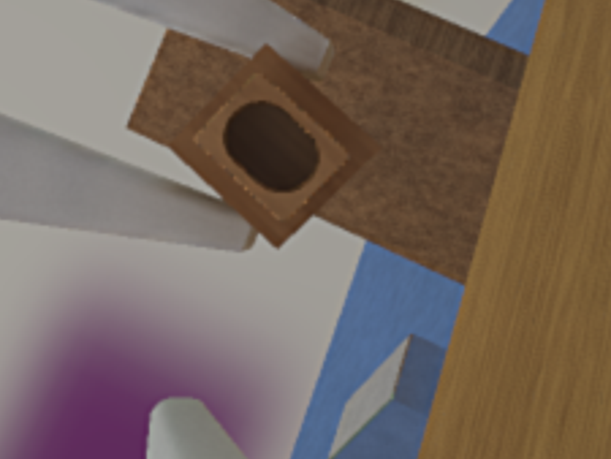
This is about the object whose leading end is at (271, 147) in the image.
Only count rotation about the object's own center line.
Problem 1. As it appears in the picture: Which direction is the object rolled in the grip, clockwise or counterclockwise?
Clockwise
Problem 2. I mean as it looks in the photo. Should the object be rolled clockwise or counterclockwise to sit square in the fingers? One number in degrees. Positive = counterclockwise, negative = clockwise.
21.9
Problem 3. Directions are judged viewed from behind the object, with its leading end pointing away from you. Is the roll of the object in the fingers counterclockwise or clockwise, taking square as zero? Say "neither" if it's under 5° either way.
Counterclockwise
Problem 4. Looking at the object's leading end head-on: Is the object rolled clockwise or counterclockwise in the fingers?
Clockwise
